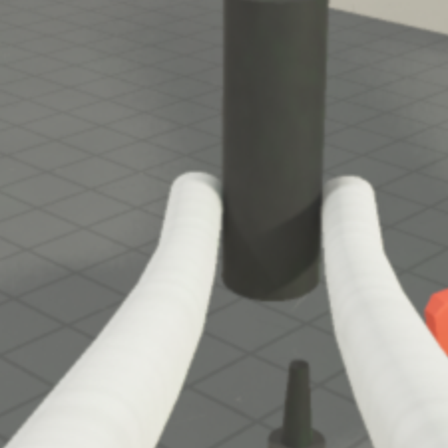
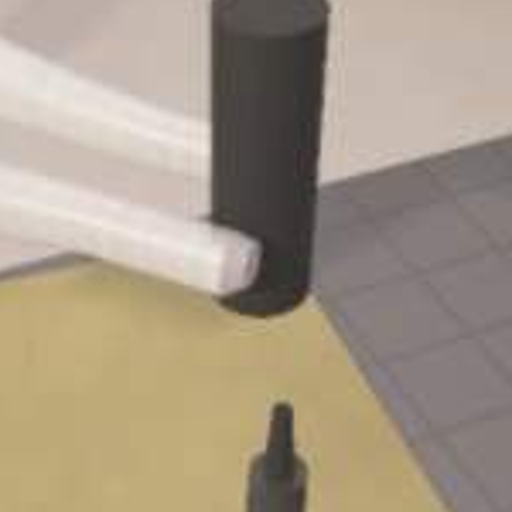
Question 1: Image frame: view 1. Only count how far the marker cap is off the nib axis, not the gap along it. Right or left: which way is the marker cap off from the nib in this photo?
It's off to the left.
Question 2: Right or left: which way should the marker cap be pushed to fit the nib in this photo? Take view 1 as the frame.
It should be pushed to the right.
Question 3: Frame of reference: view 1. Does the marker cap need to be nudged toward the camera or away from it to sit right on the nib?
Away from it
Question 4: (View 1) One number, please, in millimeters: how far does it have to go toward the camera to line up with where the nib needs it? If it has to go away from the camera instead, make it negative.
-5.3 mm
